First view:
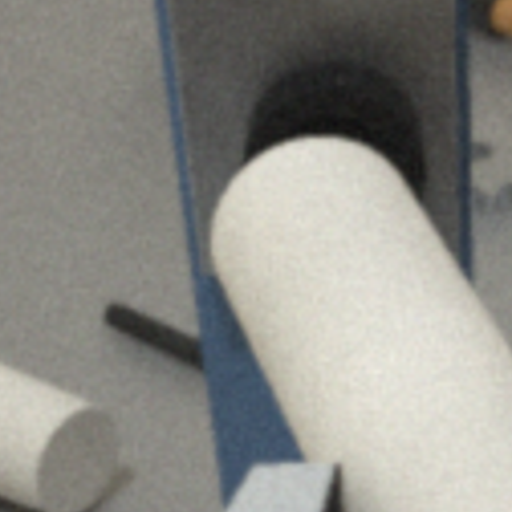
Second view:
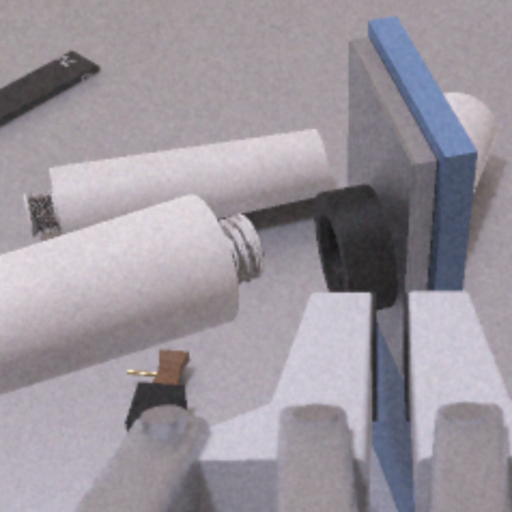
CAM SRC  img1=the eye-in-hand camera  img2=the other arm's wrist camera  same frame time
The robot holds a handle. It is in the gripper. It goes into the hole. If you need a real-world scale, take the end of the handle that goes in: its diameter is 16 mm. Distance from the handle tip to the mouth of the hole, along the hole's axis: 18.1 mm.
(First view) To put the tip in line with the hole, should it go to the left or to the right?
Right
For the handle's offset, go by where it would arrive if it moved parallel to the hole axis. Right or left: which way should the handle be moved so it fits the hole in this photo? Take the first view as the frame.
right
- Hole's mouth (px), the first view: (334, 175)
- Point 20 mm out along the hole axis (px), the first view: (332, 236)
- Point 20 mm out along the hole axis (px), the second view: (246, 272)
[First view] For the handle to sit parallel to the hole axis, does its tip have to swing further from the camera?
No
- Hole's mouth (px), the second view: (331, 255)
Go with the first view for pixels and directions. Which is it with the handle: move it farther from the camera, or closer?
Move it farther from the camera, 3.1 mm.
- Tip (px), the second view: (249, 246)
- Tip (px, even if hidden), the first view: (300, 210)
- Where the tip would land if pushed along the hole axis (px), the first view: (304, 155)
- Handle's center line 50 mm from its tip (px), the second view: (33, 314)
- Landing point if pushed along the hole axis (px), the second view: (325, 230)
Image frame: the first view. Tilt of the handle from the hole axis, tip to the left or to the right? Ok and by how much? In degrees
Left, 14°
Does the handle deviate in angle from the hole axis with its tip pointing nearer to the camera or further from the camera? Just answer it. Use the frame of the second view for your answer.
Further
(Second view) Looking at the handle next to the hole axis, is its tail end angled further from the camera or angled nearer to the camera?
Nearer
